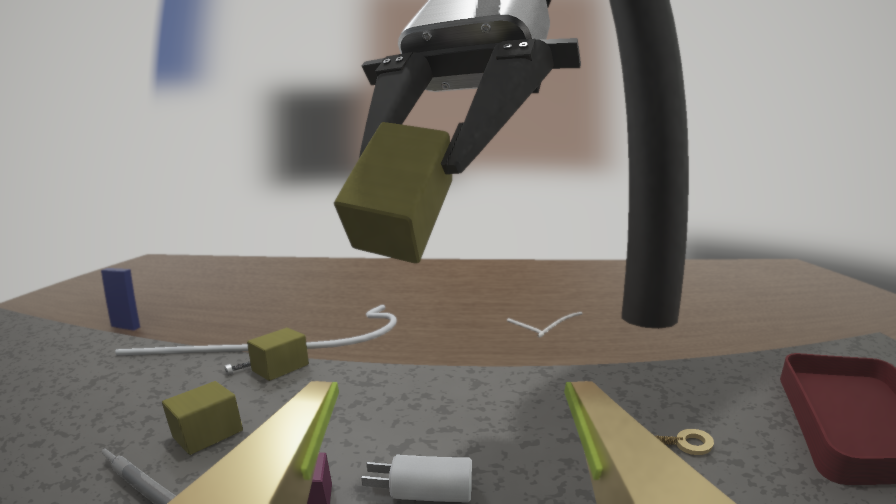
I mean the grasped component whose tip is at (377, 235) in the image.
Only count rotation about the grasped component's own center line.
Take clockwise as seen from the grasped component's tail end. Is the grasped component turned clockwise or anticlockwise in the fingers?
anticlockwise

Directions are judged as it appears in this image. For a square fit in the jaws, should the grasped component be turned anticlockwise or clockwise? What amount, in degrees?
anticlockwise, 14.6°
